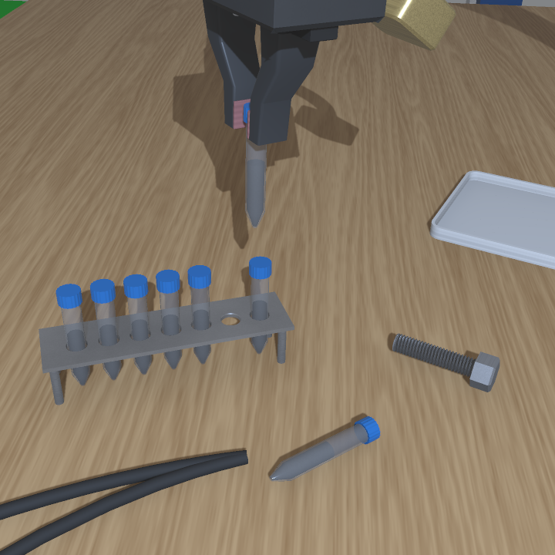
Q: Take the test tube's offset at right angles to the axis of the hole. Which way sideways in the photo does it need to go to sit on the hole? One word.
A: left
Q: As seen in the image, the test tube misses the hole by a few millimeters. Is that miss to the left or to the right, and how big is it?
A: To the right, 13.6 mm
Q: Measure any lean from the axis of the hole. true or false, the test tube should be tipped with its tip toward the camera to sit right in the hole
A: false
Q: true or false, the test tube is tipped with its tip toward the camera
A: true
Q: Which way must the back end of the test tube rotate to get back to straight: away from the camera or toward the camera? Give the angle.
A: Toward the camera, 3°
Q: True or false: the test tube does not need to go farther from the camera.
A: False
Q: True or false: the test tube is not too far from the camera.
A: True
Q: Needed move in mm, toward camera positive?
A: -9.5 mm
